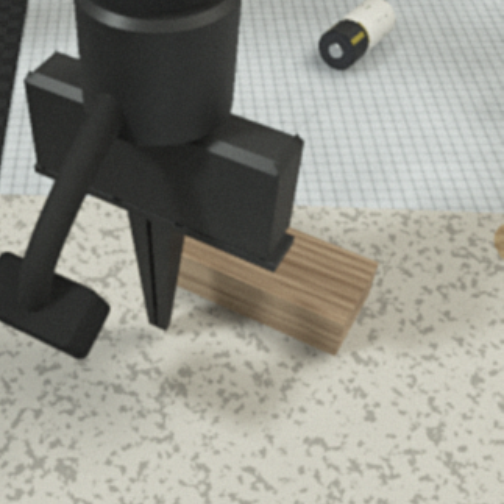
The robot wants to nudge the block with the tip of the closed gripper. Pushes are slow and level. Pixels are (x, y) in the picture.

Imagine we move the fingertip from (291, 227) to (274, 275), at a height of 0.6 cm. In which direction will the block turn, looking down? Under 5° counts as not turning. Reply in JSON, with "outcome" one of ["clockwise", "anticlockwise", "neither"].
{"outcome": "neither"}

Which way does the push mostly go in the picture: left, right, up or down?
down
